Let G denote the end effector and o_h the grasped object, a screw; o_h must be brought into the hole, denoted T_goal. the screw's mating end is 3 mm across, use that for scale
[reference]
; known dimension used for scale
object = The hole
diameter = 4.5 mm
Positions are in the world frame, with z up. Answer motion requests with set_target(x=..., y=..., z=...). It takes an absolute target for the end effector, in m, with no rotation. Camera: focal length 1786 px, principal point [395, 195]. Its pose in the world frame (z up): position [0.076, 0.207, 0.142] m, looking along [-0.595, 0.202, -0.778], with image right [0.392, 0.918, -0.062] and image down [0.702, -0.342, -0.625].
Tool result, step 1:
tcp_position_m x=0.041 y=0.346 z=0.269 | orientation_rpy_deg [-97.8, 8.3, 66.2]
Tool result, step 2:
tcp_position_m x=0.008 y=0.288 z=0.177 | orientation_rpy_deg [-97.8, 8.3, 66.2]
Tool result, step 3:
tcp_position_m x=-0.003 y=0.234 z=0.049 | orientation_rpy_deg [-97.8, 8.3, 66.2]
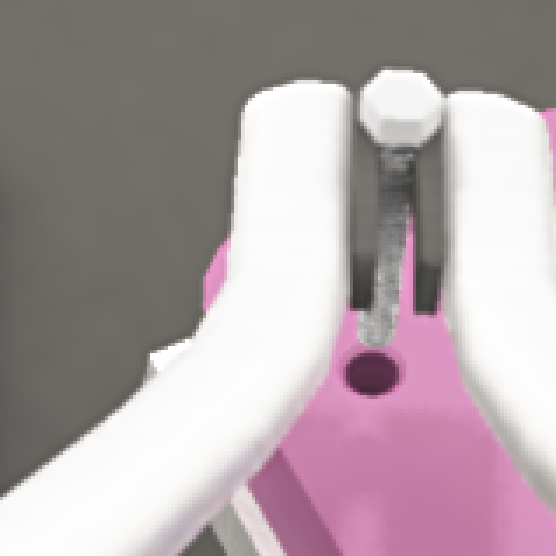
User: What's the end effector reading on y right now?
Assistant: 0.234

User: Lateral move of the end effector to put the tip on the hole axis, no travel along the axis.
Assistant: set_target(x=-0.008, y=0.236, z=0.049)

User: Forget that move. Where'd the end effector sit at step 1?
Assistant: x=0.041 y=0.346 z=0.269

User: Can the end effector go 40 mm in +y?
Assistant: set_target(x=-0.003, y=0.274, z=0.049)
